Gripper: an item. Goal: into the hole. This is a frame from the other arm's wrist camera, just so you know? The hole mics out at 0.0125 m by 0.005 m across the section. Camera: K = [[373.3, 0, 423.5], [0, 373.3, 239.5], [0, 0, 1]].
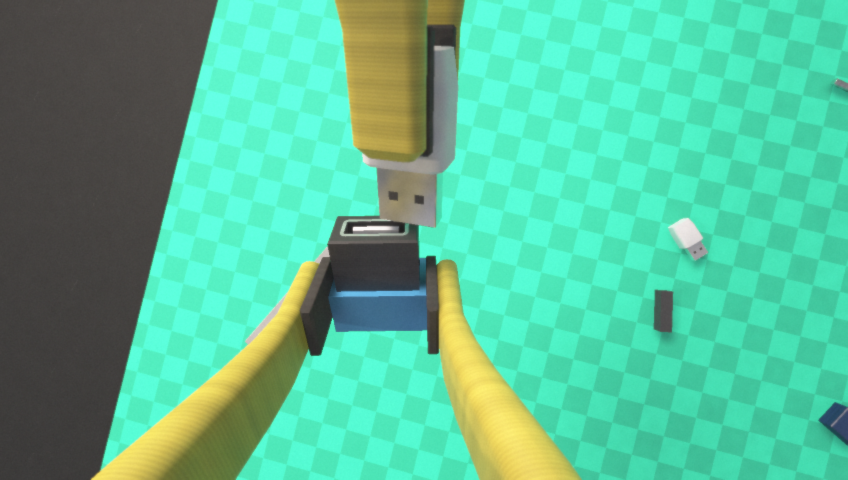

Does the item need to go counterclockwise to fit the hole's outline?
Yes

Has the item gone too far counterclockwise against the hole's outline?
No

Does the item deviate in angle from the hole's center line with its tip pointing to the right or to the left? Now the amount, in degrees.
1° left
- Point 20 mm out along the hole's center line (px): [365, 132]
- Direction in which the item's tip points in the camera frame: [0.00, 0.86, 0.52]
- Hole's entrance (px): [375, 227]

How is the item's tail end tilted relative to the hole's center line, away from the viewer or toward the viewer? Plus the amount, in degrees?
3° away

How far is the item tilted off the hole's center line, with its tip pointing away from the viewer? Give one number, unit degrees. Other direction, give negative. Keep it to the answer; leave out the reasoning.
-3
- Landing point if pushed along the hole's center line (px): [411, 227]
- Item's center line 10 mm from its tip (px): [409, 172]

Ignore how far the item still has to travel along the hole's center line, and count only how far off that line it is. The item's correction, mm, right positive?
-7 mm

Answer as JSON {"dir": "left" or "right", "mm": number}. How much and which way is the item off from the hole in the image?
{"dir": "right", "mm": 7}
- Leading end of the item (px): [410, 218]

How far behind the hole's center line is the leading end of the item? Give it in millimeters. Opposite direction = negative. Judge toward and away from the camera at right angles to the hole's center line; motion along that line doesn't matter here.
-1

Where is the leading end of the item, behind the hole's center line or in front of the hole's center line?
In front

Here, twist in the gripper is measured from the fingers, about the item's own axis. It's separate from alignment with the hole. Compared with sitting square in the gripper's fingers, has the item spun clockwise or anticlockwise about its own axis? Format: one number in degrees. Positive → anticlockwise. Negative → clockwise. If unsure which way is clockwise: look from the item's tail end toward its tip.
0

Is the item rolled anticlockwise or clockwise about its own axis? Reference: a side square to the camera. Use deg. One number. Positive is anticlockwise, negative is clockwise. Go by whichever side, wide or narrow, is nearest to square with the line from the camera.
-21
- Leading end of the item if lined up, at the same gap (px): [374, 218]
